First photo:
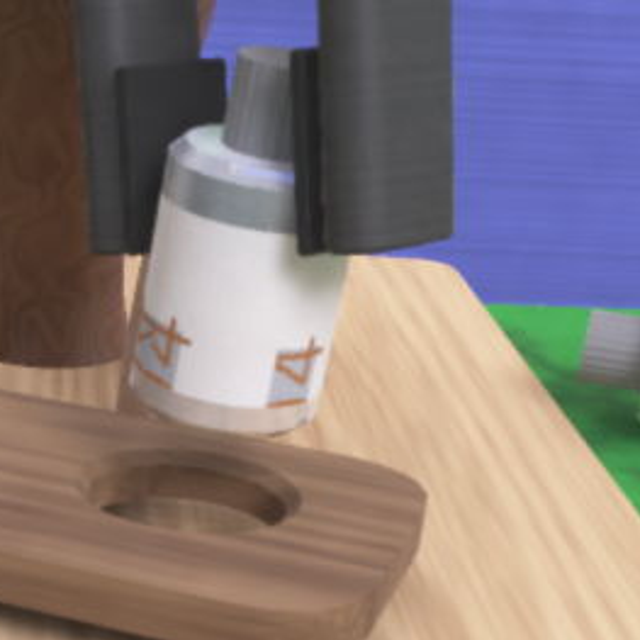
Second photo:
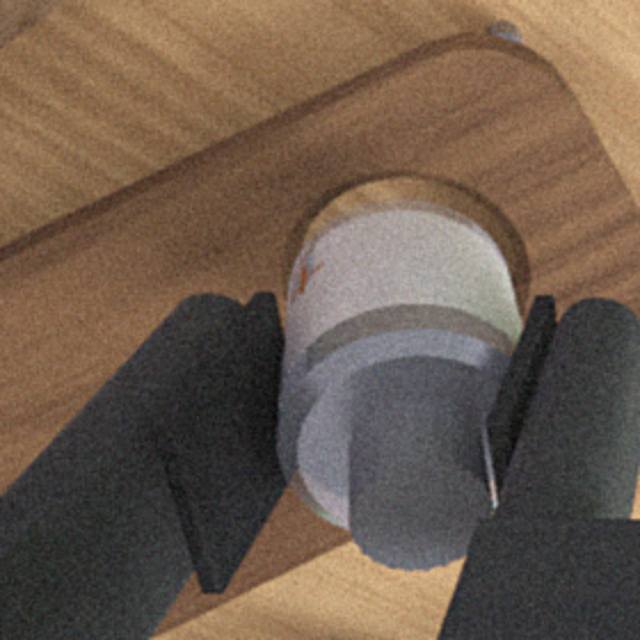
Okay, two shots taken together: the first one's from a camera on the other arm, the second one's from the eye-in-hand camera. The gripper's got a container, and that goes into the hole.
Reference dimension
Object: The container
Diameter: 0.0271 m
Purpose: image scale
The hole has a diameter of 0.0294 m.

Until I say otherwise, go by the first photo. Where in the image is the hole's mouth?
x=187, y=488
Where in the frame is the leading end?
x=220, y=406
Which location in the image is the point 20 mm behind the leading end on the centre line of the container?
x=245, y=274
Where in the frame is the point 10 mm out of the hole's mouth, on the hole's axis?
x=194, y=424
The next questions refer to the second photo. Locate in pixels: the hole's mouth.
x=409, y=279
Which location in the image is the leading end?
x=402, y=287
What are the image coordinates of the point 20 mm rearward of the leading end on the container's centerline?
x=409, y=364
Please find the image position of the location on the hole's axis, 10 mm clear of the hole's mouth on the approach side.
x=406, y=313
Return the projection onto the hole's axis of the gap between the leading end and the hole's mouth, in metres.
0.0117
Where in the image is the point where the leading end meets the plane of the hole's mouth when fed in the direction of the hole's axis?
x=406, y=248
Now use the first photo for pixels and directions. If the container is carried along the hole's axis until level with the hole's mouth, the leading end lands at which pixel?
x=210, y=481
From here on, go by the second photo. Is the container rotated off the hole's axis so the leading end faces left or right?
Left
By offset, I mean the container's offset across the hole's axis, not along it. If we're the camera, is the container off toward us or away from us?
toward us
